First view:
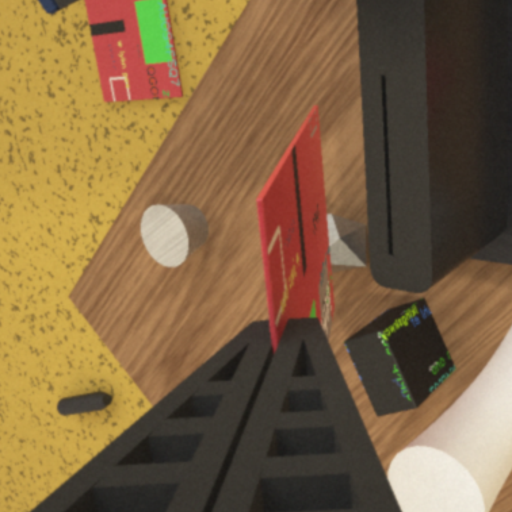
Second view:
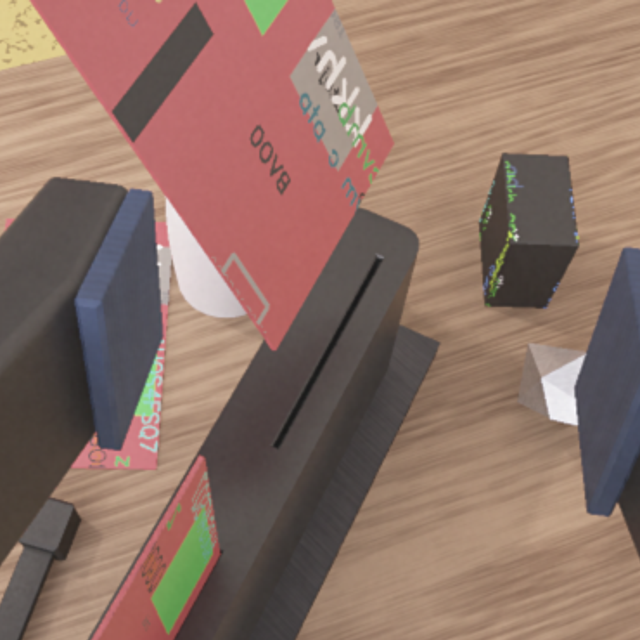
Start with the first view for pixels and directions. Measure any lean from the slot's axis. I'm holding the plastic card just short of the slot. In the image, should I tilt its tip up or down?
Down
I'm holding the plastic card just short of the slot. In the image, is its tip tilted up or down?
Up
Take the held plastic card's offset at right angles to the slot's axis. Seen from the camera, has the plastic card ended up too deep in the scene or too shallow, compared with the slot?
Too shallow
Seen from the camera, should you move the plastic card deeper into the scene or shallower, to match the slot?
Deeper
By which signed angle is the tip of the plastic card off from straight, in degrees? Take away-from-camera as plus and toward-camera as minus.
+28°
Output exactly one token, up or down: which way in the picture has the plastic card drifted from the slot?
down
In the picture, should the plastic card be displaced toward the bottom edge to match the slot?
No
